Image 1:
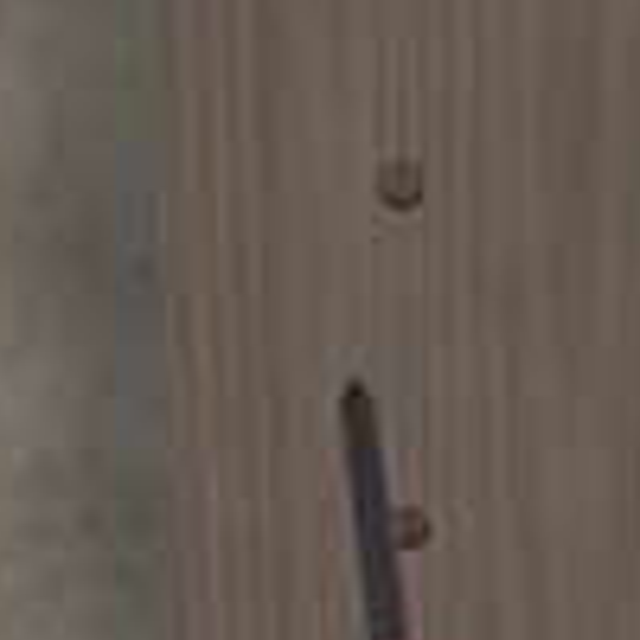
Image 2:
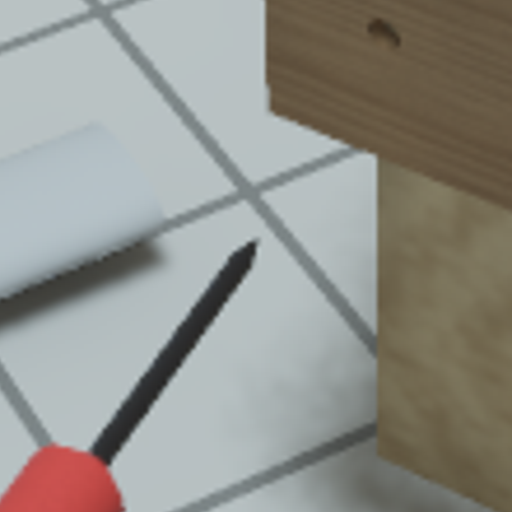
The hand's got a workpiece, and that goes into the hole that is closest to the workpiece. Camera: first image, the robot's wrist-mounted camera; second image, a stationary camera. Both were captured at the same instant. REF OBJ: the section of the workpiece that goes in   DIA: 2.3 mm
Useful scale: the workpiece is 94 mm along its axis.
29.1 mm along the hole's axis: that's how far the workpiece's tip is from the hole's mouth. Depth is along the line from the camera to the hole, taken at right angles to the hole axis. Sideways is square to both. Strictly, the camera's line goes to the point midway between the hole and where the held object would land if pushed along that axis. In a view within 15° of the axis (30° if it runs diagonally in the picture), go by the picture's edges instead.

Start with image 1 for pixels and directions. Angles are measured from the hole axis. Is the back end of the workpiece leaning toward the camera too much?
No
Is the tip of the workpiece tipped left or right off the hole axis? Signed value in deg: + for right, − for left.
-5.5
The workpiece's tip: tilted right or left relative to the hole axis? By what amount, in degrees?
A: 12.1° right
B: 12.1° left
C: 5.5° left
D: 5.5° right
C
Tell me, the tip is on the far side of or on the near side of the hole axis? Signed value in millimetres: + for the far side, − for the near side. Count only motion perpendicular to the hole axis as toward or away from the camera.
2.8
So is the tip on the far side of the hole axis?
yes
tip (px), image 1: [353, 377]
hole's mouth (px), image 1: [401, 184]
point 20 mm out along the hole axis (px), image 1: [398, 285]
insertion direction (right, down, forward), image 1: [-0.01, -0.56, 0.83]
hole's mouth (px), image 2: [384, 34]
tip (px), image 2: [257, 239]
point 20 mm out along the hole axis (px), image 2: [282, 151]
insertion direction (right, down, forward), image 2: [0.57, -0.49, 0.66]
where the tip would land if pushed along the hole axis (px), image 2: [406, 63]
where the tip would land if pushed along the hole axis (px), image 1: [363, 220]
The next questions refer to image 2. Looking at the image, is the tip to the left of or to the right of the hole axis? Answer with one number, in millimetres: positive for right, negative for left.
3.6
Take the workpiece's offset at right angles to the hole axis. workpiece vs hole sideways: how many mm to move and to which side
3.6 mm, left
